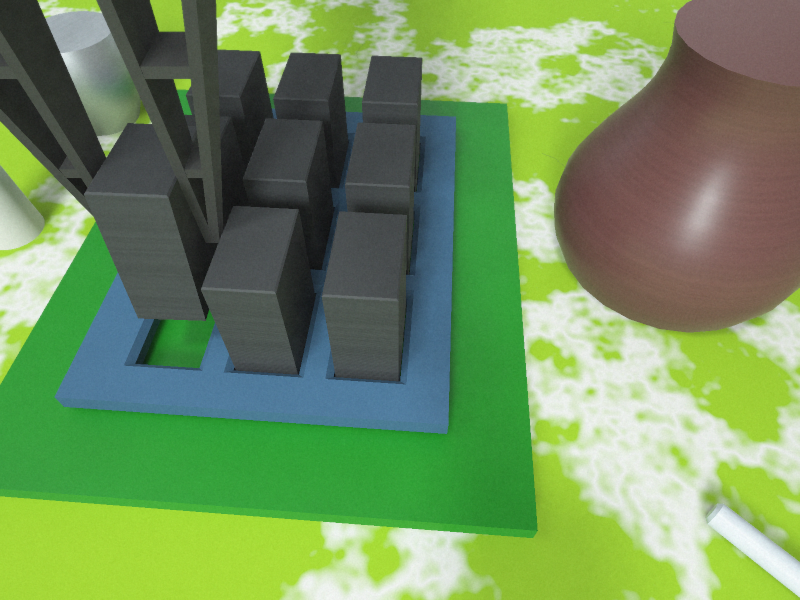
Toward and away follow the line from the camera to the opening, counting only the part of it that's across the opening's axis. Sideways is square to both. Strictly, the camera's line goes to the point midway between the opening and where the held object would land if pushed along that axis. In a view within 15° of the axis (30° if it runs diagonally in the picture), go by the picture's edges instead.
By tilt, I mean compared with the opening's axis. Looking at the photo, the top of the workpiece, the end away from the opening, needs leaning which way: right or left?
left
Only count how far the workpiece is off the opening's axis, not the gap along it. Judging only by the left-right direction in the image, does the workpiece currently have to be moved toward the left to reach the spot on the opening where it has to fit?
Yes
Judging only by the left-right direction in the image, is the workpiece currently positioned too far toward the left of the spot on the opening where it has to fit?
No
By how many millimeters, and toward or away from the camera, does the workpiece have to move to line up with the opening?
1 mm toward the camera.
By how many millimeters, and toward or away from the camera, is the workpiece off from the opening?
1 mm away from the camera.
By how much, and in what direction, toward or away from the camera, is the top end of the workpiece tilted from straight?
2° away from the camera
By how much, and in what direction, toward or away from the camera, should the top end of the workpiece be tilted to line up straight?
2° toward the camera
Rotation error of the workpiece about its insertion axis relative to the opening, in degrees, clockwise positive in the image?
-4
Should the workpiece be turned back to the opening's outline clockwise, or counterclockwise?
clockwise
